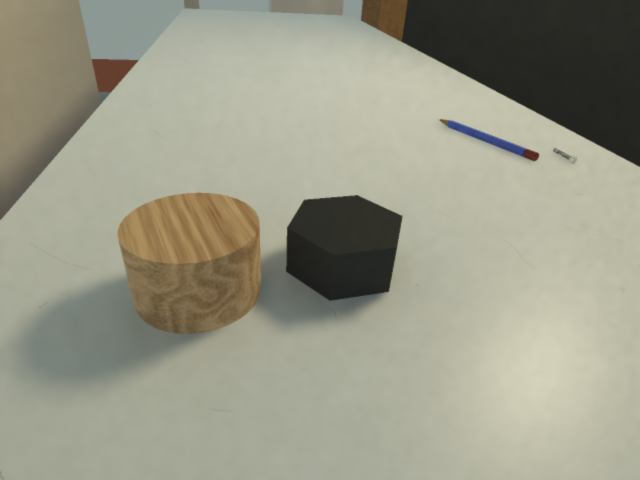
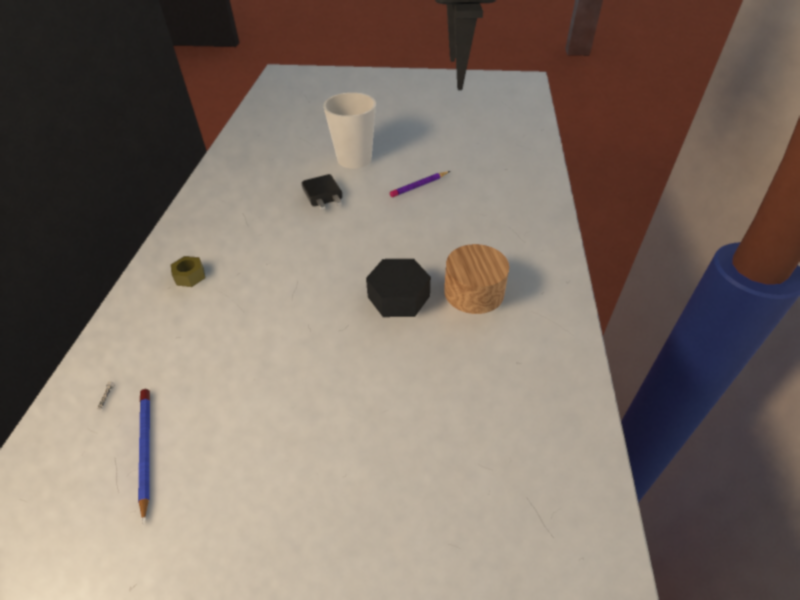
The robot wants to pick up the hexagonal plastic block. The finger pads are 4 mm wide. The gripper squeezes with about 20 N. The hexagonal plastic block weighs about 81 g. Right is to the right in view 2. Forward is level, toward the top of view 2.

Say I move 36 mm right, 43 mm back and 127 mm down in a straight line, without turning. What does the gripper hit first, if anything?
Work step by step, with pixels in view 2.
Path of the gripper's tip: (455, 74) to (483, 201)
Height above the table: 182 mm to 55 mm
Nothing is in the way.
Answer: Nothing
